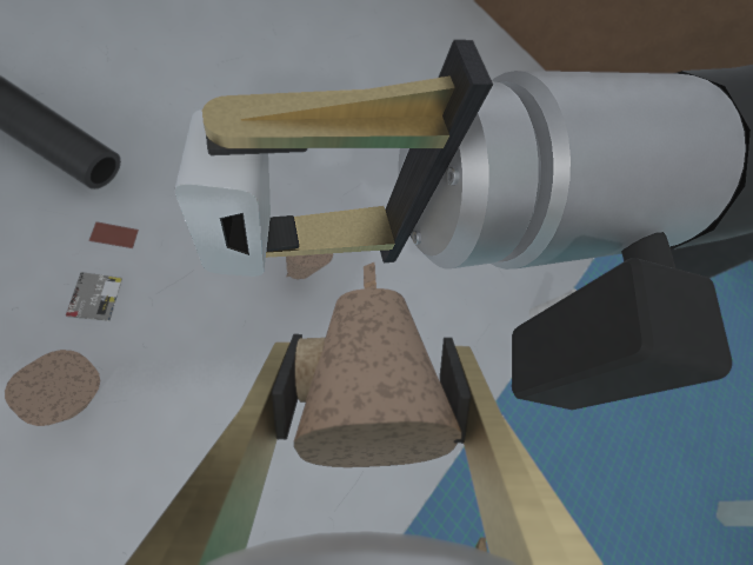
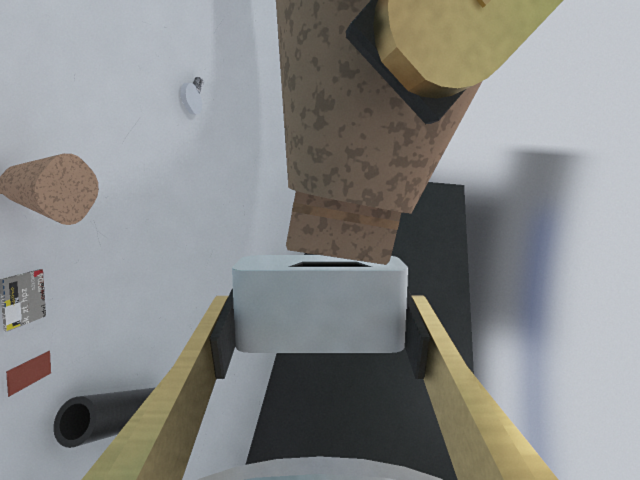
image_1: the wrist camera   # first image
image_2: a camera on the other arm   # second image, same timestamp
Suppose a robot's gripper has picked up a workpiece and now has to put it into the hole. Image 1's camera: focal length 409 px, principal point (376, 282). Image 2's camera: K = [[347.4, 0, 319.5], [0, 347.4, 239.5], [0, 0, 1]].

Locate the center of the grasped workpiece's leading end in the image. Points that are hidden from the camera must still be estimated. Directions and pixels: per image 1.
(369, 280)
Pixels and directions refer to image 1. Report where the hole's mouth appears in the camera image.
(235, 235)
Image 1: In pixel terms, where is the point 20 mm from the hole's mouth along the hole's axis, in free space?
(224, 305)
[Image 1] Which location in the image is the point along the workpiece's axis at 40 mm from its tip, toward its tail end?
(376, 430)
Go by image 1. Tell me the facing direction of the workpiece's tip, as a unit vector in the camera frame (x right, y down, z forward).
[-0.05, -0.81, 0.58]
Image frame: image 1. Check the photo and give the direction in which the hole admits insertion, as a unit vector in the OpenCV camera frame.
[-0.01, -0.91, 0.42]
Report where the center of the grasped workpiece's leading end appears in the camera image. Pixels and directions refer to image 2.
(336, 255)
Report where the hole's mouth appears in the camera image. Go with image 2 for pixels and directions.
(329, 264)
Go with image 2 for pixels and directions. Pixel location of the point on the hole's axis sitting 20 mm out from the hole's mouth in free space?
(330, 189)
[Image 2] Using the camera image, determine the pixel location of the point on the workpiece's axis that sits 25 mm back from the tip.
(369, 95)
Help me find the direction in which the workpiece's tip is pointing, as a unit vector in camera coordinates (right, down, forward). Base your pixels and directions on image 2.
[-0.19, 0.97, 0.16]
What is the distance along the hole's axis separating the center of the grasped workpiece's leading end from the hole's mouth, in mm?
10 mm
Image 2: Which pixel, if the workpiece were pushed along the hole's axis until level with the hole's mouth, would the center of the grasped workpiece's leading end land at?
(335, 316)
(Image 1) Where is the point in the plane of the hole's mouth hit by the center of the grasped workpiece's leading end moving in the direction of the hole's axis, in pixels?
(368, 247)
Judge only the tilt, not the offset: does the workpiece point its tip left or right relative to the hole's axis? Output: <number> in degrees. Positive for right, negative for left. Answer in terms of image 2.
-11
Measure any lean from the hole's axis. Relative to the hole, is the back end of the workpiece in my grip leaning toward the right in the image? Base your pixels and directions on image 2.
Yes
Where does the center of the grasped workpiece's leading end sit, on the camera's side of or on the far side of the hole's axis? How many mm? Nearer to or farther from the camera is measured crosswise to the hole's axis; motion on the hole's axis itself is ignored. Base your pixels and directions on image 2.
Camera's side, 36 mm
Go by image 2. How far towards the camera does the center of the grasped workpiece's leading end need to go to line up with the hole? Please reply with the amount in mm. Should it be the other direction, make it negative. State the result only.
-36
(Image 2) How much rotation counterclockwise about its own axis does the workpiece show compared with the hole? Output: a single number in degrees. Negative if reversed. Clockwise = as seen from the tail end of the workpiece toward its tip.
11
